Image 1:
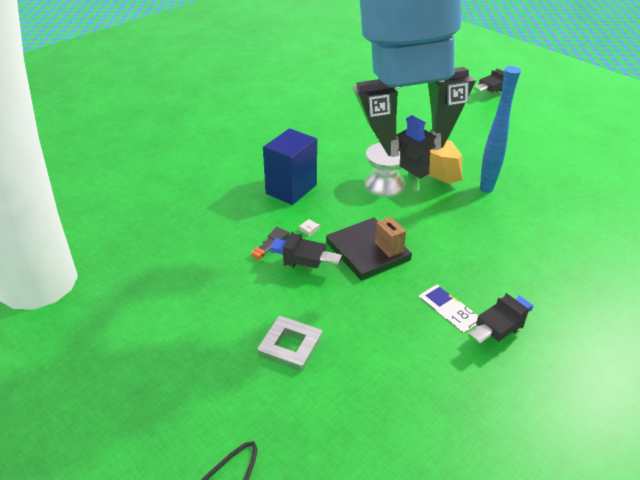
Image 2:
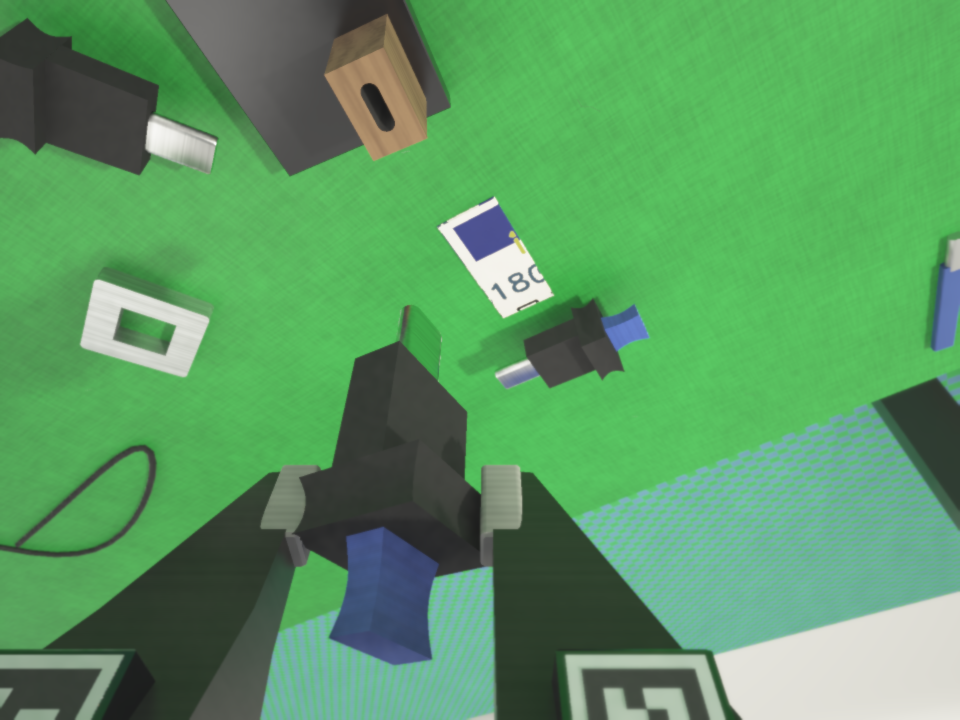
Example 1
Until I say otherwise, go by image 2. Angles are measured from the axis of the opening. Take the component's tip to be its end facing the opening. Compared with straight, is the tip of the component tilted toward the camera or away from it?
The tip is tilted 2° toward the camera.
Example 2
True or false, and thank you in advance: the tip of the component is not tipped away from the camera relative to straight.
True
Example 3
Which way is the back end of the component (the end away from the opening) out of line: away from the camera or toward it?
Away from the camera
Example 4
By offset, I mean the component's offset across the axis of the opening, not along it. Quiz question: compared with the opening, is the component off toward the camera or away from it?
Away from it
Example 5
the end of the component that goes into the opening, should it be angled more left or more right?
left
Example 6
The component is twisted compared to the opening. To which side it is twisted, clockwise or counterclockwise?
Counterclockwise
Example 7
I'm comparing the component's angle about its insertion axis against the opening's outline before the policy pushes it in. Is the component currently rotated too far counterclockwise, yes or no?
Yes.
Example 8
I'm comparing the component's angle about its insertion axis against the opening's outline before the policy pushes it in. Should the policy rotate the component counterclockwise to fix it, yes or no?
No.
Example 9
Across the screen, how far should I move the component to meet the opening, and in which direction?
12.6 mm to the left
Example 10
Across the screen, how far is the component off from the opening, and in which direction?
12.6 mm to the right
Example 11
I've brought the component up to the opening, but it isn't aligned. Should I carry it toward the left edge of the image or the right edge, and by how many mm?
The left edge, 12.6 mm
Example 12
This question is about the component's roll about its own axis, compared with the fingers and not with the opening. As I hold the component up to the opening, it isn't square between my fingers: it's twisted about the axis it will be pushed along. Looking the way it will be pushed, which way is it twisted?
Counterclockwise
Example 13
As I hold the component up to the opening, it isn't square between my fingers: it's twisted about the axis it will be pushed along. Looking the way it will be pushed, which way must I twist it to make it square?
Clockwise
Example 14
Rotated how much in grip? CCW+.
+29°
